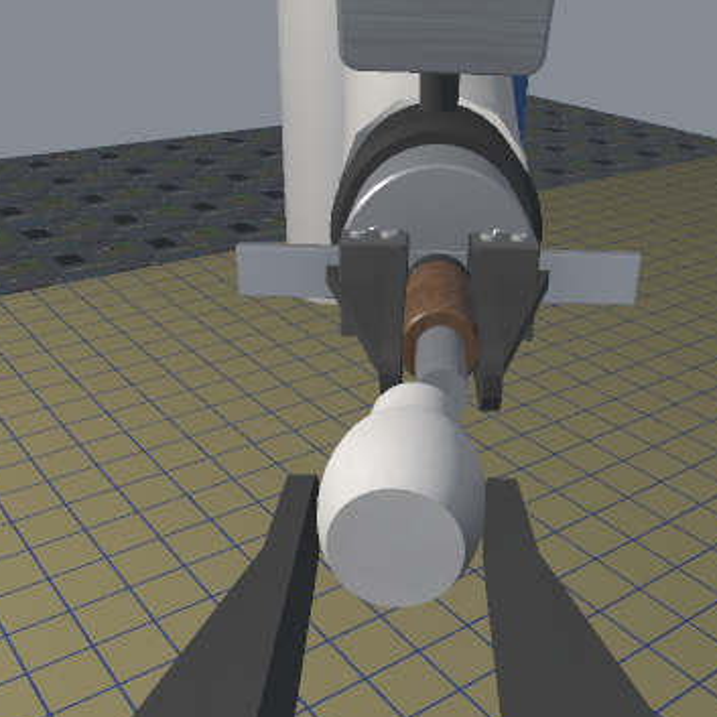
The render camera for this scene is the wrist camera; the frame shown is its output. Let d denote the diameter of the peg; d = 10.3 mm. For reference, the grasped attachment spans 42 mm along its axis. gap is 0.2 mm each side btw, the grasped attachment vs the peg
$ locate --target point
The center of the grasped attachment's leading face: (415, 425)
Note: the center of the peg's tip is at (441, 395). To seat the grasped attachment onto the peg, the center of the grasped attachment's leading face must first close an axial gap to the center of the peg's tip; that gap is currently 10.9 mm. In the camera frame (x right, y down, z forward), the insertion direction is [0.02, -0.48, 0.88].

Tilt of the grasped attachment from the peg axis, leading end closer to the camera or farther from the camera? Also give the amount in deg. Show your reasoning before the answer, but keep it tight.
If it were straight, the grasped attachment would be seen about 24° from end-on
It's seen about 24° from end-on
Its back end leans 24 - 24 = 0°
Answer: 0°
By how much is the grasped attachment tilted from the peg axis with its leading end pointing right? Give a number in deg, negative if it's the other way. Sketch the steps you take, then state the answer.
Leading end at (415, 425)
30 mm back along its center line: (401, 507)
If it were straight, that would be at (412, 507)
The difference has a component of 10.7 px left
At about 6.82 px/mm, that's 10.7 / 6.82 = 1.6 mm
Its back end leans asin(1.6 / 30) = 3° that way, so its leading end points right
Answer: 3
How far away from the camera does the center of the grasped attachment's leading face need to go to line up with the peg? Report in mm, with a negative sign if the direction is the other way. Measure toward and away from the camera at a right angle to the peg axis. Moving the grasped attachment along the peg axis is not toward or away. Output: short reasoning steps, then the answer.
Leading end at (415, 425), peg at (441, 395)
Gap along the axis ≈ 10.9 mm
Pushed straight on, it lands at (415, 401)
Its miss has a component of 6.3 px farther from the camera
Scale that way ≈ 5.0 px/mm
Offset = 6.3 / 5.0 = 1.3 mm
Answer: -1.3
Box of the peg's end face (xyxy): [414, 369, 469, 420]
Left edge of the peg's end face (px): (414, 395)
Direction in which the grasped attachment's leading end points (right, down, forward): [0.07, -0.48, 0.88]
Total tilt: 3°
